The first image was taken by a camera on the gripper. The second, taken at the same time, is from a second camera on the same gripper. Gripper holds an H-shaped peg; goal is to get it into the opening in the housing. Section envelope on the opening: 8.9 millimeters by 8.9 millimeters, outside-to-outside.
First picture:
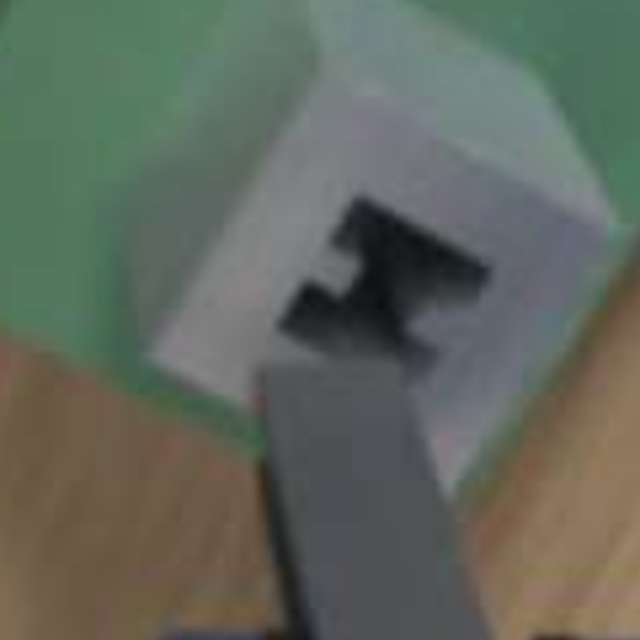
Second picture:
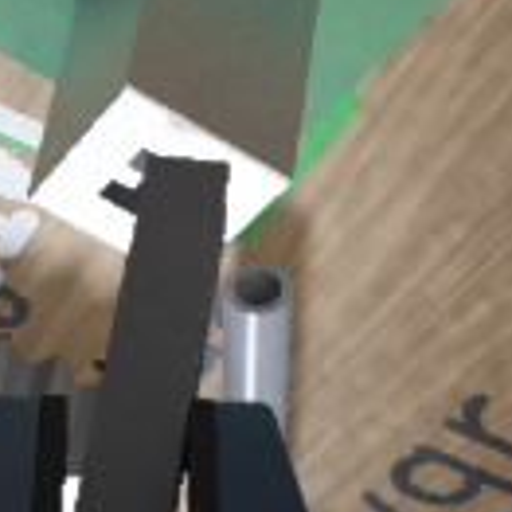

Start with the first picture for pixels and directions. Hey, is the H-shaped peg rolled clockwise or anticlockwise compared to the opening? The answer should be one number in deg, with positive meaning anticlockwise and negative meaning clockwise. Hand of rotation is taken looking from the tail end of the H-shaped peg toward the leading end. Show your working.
Across its leading end, its midline runs from (254, 432) to (397, 425)
Matched to the opening, that would run from (264, 396) to (387, 460)
So it's rolled about 32° anticlockwise
Answer: 32

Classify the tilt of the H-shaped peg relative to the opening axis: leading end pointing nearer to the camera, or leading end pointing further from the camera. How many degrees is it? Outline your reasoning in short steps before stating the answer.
Leading end at (326, 428)
20 mm back along its center line: (368, 582)
If it were straight, that would be at (368, 582)
The difference has a component of 0.0 px further from the camera
At about 18.29 px/mm, that's 0.0 / 18.29 = 0.0 mm
Its tail end leans asin(0.0 / 20) = 0° that way
Answer: 0 degrees

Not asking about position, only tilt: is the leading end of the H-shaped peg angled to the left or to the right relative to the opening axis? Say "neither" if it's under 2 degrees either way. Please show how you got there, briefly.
Leading end at (326, 428)
20 mm back along its center line: (368, 582)
If it were straight, that would be at (368, 582)
The difference has a component of 0.0 px to the left
At about 20.26 px/mm, that's 0.0 / 20.26 = 0.0 mm
Its tail end leans asin(0.0 / 20) = 0° that way
Answer: neither

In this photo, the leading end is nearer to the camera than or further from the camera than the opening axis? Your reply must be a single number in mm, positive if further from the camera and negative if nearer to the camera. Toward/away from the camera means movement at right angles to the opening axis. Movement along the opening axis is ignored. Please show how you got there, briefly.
The first picture: leading end at (326, 428), opening at (384, 298)
The second picture: leading end at (188, 186), opening at (156, 192)
Let g be the gap along the axis, d the offset away from the first picture's camera, and s the offset to the right in the first picture
s ≈ -5.1 mm
In the first picture it looks 5.6 mm out along the axis: 0.36 g + 0.93 d + 0.04 s = 5.6
In the second picture it looks -1.1 mm out along the axis: 0.72 g - 0.64 d + 0.28 s = -1.1
Solving: g = 4.5 mm, d = 4.5 mm
Answer: 4.5

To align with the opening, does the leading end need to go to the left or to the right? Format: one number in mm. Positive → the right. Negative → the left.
5.1

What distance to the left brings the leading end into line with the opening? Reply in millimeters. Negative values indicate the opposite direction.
-5.1
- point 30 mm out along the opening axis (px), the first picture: (460, 519)
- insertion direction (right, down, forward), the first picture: [-0.13, -0.48, 0.87]
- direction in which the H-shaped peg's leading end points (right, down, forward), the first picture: [-0.13, -0.48, 0.87]
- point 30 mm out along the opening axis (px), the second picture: (107, 430)
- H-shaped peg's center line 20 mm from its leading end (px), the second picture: (158, 346)
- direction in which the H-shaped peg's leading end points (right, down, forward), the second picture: [0.15, -0.81, 0.57]
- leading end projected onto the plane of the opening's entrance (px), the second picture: (195, 154)
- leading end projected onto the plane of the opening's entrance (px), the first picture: (318, 398)
